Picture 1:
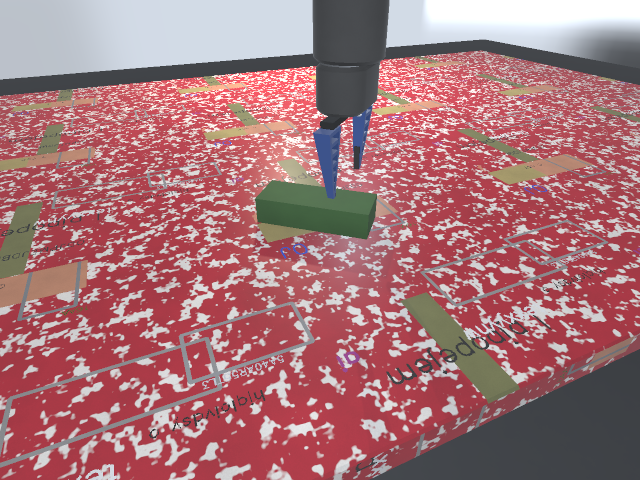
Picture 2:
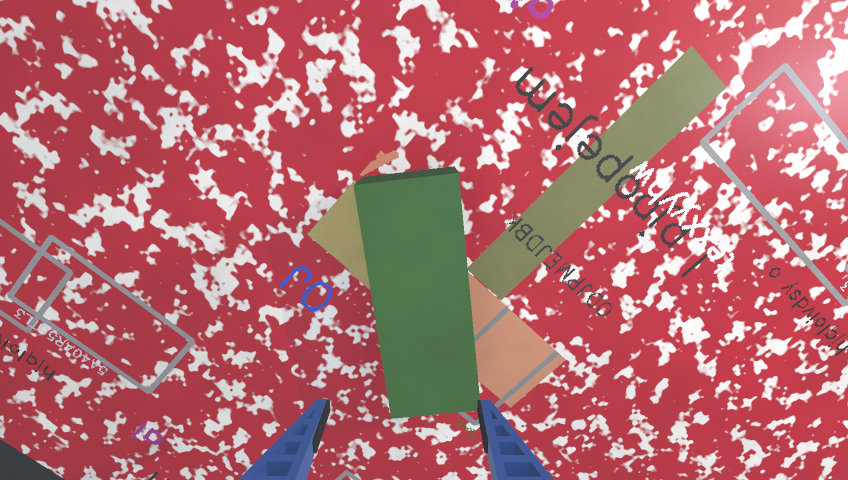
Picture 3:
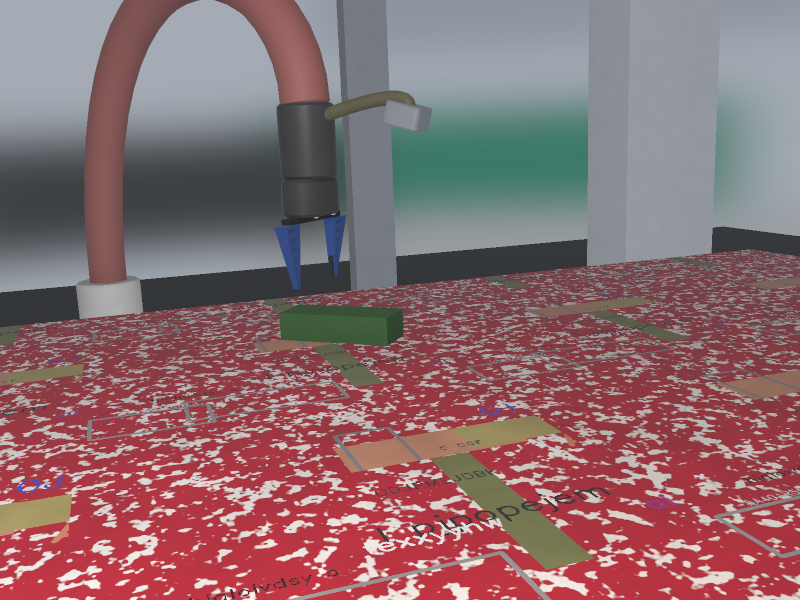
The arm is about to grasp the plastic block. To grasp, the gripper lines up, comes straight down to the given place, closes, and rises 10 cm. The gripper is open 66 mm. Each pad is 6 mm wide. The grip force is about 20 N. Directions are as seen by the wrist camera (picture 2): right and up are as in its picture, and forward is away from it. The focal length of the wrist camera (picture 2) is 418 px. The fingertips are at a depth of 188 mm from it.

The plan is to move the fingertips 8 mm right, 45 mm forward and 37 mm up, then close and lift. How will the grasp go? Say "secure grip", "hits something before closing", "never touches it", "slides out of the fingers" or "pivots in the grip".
secure grip

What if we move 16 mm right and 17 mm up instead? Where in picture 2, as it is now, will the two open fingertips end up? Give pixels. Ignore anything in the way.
(365, 366) and (512, 366)

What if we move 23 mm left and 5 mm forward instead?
(282, 400) and (426, 401)

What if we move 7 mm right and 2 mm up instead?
(345, 400) and (492, 400)

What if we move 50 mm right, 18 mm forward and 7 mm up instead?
(440, 376) and (574, 376)

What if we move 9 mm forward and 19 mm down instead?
(334, 438) and (474, 439)

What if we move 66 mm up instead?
(330, 258) and (477, 258)
